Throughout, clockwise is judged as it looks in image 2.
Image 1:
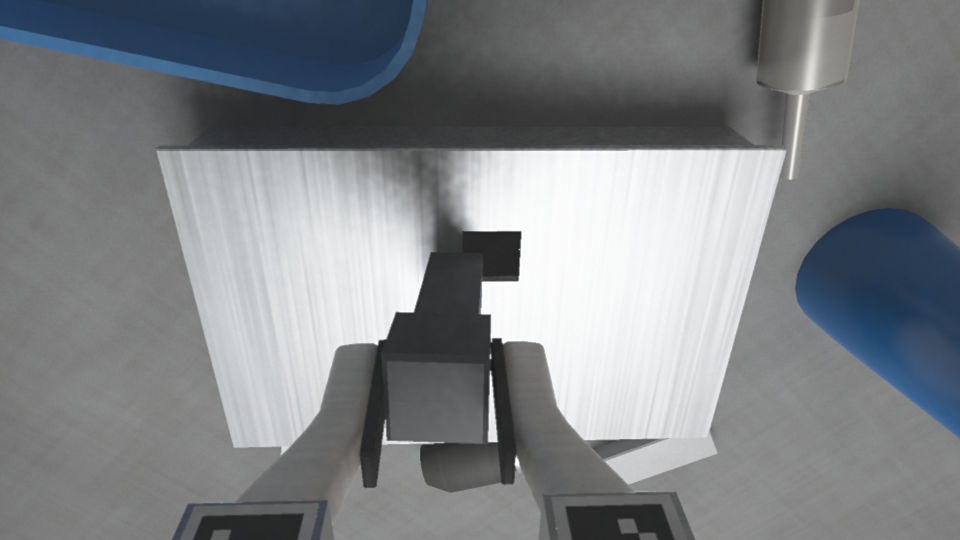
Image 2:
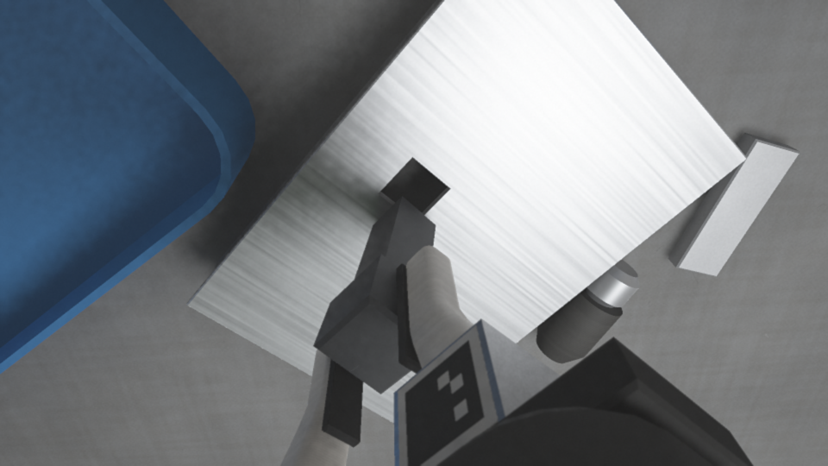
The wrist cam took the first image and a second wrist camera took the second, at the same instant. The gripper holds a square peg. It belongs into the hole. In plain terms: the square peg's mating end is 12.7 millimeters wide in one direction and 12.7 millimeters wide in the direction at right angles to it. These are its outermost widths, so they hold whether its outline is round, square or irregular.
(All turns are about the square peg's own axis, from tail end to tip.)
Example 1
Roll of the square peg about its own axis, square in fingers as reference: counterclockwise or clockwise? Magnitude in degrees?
0 degrees
